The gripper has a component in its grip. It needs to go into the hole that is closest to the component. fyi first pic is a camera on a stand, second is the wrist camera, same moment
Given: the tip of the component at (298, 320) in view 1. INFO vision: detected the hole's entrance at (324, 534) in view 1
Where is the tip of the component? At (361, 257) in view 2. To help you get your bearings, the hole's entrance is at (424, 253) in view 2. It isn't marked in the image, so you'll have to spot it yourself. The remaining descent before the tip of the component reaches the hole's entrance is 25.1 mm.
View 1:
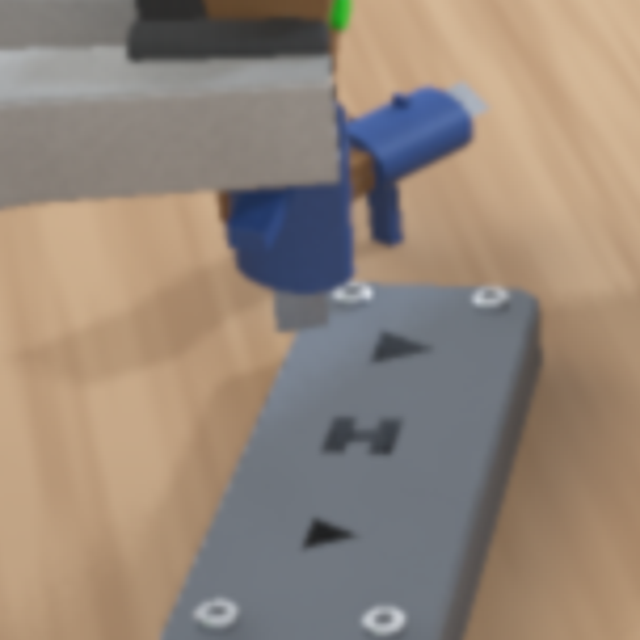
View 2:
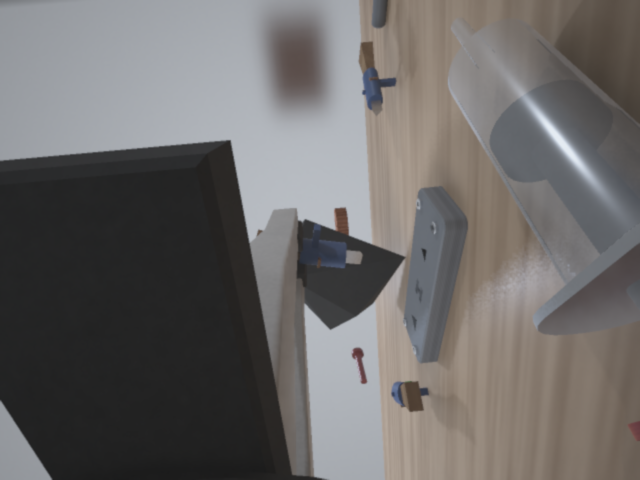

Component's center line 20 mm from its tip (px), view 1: (286, 147)
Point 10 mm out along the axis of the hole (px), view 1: (314, 450)
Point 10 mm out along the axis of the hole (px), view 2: (399, 256)
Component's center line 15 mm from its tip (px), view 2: (323, 253)
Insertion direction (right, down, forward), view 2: [0.99, -0.10, 0.01]
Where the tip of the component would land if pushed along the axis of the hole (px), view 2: (424, 250)
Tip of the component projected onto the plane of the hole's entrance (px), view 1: (325, 540)

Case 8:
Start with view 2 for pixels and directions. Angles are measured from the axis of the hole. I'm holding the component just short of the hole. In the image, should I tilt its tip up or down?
Up

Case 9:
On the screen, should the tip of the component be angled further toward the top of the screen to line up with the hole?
Yes

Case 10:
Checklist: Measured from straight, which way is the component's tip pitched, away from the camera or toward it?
The tip is pitched 3° away from the camera.

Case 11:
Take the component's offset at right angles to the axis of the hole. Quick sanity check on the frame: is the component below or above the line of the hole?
Above

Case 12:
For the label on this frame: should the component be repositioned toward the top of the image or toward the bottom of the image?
Bottom

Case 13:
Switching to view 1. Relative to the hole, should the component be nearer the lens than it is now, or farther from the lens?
Farther

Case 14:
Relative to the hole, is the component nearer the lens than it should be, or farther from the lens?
Nearer
